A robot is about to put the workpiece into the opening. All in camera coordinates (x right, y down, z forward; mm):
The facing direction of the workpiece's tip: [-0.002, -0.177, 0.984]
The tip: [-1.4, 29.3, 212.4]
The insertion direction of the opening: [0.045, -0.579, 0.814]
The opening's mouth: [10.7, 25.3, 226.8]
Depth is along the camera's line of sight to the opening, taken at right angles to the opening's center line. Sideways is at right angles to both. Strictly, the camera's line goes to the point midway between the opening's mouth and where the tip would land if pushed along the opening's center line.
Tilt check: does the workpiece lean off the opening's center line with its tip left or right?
Left
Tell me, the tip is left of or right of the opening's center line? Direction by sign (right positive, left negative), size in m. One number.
-0.0115
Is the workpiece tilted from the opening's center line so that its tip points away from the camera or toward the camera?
Away
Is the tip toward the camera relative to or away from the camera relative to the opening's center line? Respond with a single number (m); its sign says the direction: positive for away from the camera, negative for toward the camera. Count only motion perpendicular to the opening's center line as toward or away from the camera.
-0.0048
